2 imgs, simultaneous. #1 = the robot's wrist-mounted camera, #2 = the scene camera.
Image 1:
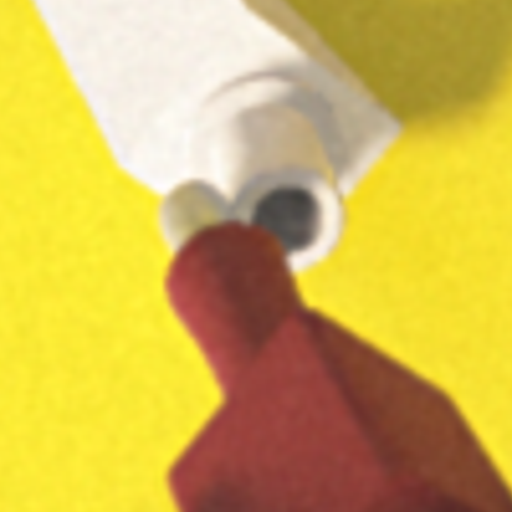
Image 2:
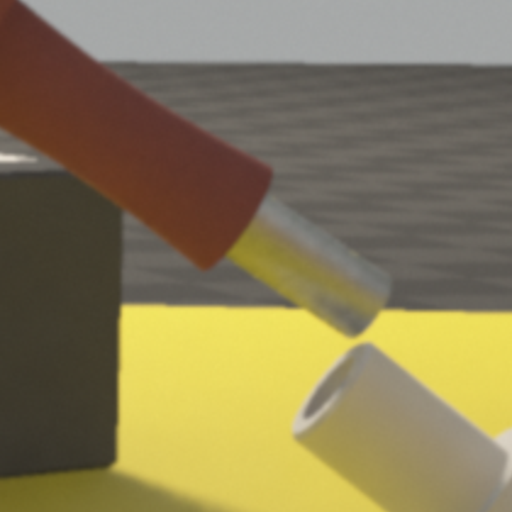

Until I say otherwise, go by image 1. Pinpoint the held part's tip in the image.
(193, 211)

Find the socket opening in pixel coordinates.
(288, 220)

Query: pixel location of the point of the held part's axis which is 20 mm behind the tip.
(253, 328)

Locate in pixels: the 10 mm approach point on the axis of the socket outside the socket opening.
(307, 277)

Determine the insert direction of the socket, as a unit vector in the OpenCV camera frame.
[-0.23, -0.49, 0.84]

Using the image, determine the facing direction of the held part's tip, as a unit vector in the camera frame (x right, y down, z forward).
[-0.33, -0.47, 0.82]

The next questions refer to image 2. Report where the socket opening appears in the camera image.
(328, 387)

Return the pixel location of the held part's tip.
(370, 308)

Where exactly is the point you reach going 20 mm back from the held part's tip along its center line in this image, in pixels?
(148, 159)

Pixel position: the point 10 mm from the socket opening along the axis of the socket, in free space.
(221, 303)

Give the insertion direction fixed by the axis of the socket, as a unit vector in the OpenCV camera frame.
[0.77, 0.61, 0.17]

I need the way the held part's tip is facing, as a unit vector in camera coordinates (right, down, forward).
[0.81, 0.54, 0.25]

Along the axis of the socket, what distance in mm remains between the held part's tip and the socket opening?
0.4 mm

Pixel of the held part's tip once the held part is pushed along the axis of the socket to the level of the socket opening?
(374, 312)

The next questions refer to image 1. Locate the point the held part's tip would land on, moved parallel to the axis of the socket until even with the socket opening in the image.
(192, 209)

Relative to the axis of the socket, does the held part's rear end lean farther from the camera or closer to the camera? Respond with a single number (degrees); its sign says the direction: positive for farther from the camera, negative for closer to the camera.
1

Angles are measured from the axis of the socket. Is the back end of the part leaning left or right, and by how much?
Right, 6°

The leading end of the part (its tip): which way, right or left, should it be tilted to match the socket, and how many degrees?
Right, 6°

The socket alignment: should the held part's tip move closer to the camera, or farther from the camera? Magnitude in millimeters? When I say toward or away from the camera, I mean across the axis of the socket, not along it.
3.0 mm farther

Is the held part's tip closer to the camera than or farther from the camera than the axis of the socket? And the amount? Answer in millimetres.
3.0 mm closer

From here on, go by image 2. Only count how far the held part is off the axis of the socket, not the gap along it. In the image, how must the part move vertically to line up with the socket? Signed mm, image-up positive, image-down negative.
-6.4 mm

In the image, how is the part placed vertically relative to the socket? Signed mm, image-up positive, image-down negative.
+6.4 mm
